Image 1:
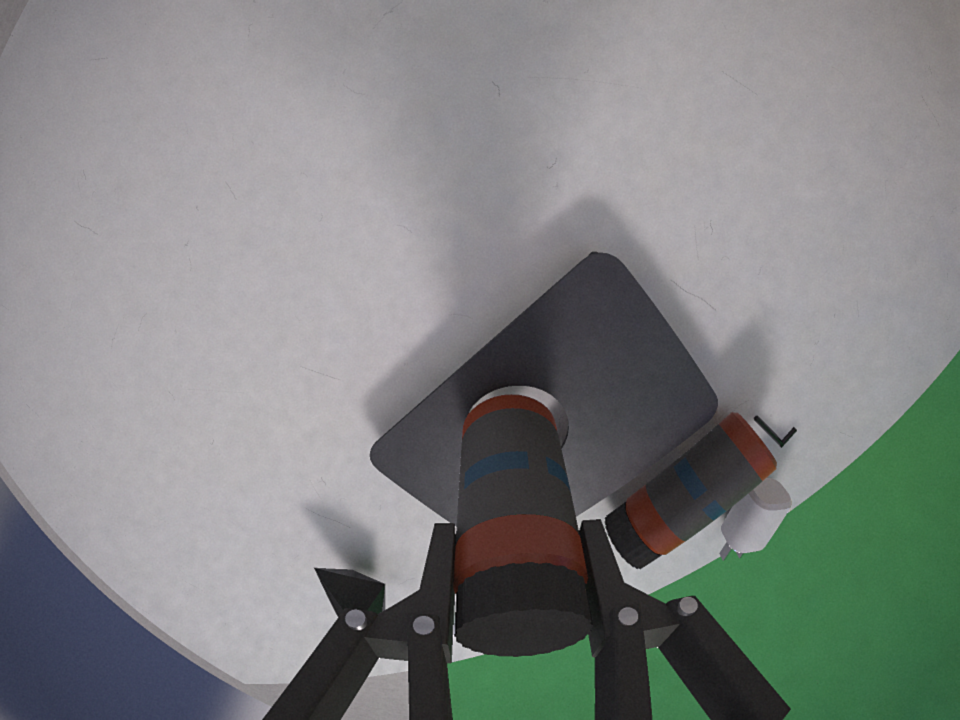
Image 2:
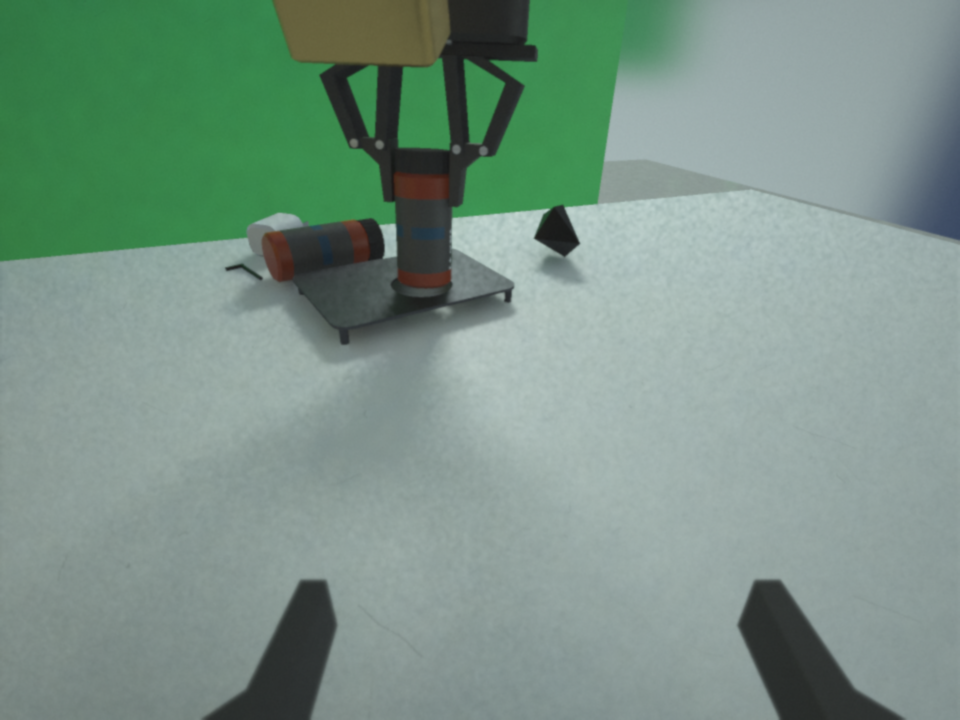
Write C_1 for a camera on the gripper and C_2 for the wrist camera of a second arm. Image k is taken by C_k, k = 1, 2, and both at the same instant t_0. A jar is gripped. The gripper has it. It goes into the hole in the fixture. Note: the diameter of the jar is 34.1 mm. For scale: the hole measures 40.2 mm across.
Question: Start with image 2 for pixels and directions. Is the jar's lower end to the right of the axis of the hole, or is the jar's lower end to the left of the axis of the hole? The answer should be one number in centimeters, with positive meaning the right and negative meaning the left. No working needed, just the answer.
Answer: 0.2
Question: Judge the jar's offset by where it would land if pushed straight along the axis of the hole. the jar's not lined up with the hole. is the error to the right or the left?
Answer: to the right
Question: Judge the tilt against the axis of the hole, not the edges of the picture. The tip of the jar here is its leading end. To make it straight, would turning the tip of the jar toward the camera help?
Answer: No
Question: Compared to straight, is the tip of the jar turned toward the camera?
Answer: Yes
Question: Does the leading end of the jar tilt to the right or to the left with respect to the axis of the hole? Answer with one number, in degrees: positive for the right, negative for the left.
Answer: -1
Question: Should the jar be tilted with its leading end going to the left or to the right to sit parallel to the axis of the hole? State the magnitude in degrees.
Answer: 1° right
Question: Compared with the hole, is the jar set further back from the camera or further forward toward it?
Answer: Further forward
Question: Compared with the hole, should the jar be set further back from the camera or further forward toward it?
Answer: Further back
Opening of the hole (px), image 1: [516, 432]
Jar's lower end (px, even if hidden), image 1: [509, 429]
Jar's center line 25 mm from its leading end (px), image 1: [513, 478]
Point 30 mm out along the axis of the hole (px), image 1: [521, 484]
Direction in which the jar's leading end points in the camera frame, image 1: [0.00, -0.48, 0.88]
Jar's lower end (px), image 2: [424, 281]
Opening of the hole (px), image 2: [421, 284]
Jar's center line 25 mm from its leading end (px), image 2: [424, 242]
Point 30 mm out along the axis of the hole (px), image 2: [420, 239]
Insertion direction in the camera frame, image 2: [-0.05, 0.86, 0.51]
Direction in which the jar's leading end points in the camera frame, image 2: [-0.05, 0.90, 0.42]
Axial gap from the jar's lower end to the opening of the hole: 0.4 cm
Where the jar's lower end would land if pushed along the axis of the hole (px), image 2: [424, 286]
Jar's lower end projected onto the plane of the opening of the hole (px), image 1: [508, 423]
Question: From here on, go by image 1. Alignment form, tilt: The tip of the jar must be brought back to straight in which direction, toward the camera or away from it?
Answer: The tip must be brought back 6° away from the camera.
